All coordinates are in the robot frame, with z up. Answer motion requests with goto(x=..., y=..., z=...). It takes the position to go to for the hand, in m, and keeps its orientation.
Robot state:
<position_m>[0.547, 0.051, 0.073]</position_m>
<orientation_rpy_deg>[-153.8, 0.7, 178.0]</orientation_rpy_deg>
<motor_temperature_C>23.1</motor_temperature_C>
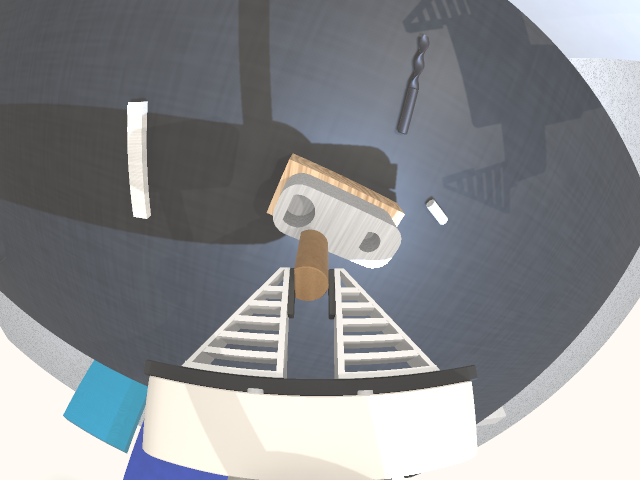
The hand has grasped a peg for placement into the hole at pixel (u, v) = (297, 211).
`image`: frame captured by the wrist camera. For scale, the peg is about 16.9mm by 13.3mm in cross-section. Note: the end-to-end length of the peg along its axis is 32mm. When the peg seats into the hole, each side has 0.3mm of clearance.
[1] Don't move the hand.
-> goto(x=0.547, y=0.051, z=0.073)
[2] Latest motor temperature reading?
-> 23.1 C
